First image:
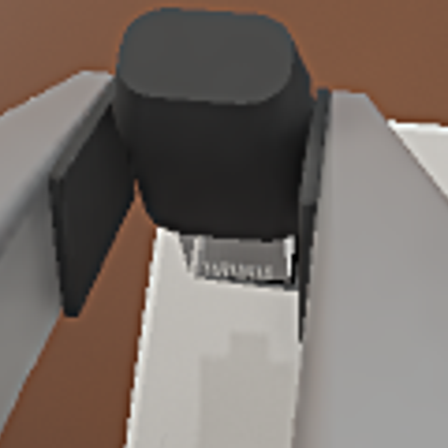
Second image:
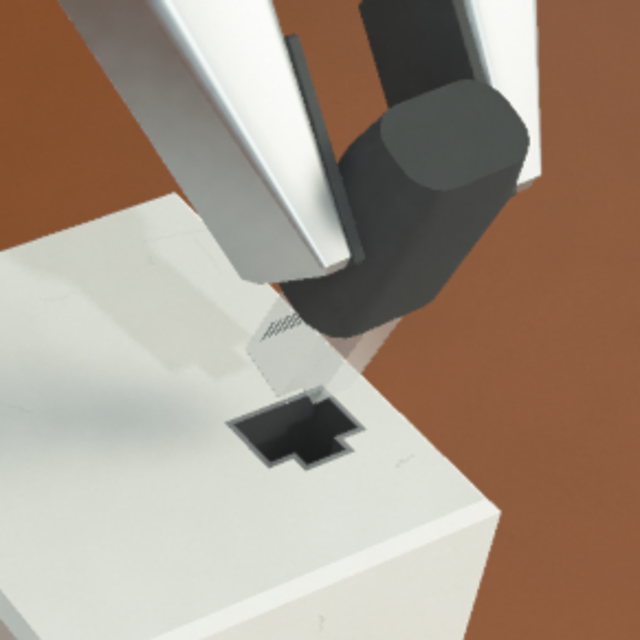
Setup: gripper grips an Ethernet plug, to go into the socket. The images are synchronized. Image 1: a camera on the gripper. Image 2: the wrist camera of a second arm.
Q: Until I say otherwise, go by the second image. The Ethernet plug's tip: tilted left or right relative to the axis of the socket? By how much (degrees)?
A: Left, 15 degrees
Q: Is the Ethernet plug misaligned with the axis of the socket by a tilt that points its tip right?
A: No
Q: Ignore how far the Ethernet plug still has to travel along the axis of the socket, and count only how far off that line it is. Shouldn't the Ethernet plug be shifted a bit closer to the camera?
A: Yes
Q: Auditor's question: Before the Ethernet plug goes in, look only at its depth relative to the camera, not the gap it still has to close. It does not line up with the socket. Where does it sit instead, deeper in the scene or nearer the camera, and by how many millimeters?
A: Deeper in the scene, 0.7 mm
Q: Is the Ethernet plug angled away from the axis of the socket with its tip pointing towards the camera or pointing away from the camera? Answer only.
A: Away
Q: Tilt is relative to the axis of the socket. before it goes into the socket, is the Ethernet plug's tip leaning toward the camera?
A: no
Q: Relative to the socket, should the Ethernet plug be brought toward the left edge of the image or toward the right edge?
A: It should be brought toward the right edge.
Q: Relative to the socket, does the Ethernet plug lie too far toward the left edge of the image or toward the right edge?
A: It lies too far toward the left edge.
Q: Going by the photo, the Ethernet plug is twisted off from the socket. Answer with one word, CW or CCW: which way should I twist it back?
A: CW
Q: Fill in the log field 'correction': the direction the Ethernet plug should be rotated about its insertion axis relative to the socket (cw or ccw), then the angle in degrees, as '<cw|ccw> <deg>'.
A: cw 3
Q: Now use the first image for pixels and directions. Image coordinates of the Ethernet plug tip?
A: (242, 254)
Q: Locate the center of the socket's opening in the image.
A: (251, 254)
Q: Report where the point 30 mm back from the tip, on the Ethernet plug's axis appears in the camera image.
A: (215, 112)
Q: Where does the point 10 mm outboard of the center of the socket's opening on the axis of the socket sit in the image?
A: (242, 244)
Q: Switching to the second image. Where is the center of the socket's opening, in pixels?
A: (295, 426)
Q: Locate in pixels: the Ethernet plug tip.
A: (302, 356)
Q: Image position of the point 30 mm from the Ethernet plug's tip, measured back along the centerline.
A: (416, 190)
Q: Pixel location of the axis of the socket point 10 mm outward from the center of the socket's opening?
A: (310, 356)
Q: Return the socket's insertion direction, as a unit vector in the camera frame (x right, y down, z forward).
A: [-0.04, 0.67, 0.74]
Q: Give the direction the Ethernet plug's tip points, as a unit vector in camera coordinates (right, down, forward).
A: [-0.24, 0.42, 0.88]
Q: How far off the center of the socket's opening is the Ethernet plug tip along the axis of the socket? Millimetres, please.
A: 9.2 mm
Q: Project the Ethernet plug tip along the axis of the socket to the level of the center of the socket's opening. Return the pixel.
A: (289, 420)
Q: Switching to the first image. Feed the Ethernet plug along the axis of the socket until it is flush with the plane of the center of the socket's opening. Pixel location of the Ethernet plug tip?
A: (250, 261)
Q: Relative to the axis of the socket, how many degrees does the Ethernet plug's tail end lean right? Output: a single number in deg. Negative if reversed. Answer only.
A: 0
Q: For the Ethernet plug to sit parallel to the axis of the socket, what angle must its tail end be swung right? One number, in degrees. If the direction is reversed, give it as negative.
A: 0
